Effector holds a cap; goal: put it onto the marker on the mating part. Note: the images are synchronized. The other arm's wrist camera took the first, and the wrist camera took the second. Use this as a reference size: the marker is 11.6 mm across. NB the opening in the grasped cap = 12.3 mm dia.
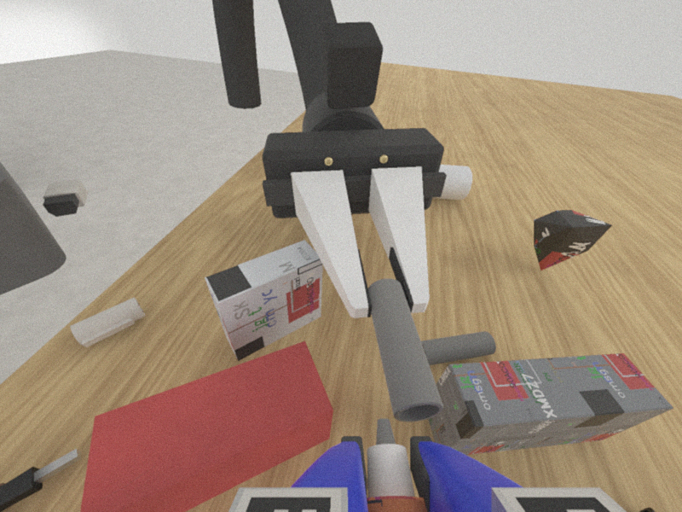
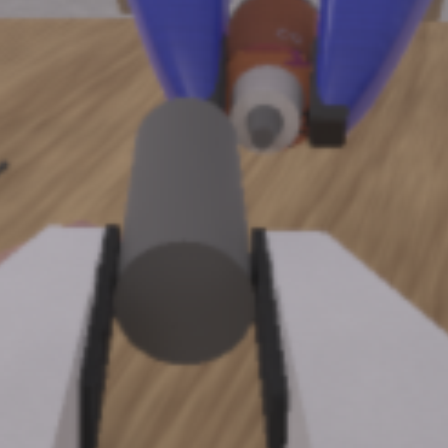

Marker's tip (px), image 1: (383, 420)
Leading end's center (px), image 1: (418, 413)
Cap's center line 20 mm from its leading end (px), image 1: (401, 351)
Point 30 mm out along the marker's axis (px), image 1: (374, 331)
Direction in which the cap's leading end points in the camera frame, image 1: [0.10, 0.67, -0.74]
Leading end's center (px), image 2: (186, 145)
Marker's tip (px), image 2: (262, 138)
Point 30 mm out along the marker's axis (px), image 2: (251, 223)
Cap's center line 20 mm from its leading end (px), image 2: (185, 199)
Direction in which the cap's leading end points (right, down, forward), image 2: [0.09, -0.36, 0.93]
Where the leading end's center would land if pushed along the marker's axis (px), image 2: (188, 139)
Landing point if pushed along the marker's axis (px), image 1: (420, 421)

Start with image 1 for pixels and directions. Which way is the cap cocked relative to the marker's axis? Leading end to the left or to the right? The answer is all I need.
Right

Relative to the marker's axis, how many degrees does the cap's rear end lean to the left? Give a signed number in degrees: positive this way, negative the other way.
+6

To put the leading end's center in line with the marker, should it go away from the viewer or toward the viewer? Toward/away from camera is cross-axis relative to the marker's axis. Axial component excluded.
Toward

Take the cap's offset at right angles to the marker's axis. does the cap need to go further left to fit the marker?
yes

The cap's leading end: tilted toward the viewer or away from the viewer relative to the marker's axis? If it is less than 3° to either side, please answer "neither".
neither
